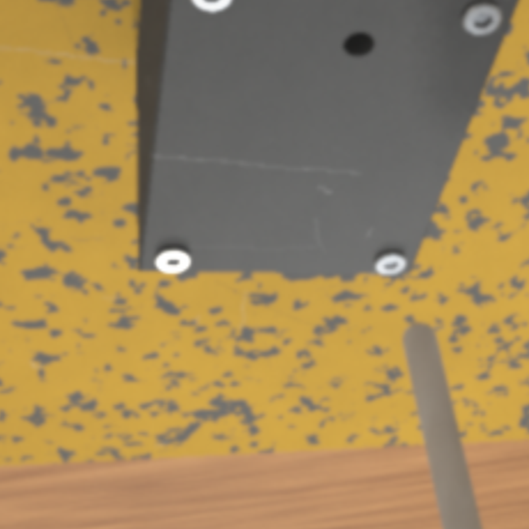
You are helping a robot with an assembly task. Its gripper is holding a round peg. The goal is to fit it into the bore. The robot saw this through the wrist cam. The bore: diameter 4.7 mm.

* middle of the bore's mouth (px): (358, 44)
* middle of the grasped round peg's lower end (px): (416, 325)
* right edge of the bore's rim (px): (374, 41)
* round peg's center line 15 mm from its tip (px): (440, 431)
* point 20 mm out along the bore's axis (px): (380, 140)
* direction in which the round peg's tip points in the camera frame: [-0.20, -0.77, 0.61]
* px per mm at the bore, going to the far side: 5.1
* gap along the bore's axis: 44.0 mm
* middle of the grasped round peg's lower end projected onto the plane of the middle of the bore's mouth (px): (365, 91)

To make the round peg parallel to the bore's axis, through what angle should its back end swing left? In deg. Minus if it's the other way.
0

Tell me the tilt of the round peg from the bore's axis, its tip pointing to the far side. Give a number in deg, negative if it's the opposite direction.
-3

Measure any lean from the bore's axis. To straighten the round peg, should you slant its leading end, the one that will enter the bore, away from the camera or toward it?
away

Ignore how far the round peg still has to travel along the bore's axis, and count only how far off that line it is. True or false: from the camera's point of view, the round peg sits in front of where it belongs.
False
